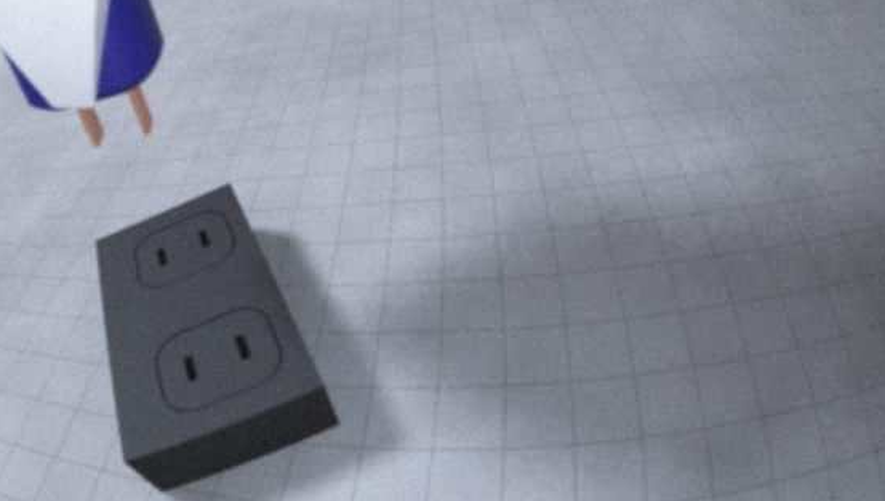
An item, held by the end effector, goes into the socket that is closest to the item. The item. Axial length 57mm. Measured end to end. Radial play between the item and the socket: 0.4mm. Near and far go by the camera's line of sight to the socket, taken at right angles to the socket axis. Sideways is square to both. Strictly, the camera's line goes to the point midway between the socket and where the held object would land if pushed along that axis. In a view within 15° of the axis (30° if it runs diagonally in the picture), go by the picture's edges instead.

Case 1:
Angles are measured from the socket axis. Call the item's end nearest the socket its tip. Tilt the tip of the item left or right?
Right

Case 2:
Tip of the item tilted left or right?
Left

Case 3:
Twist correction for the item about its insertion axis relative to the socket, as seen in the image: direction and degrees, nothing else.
counterclockwise 14°
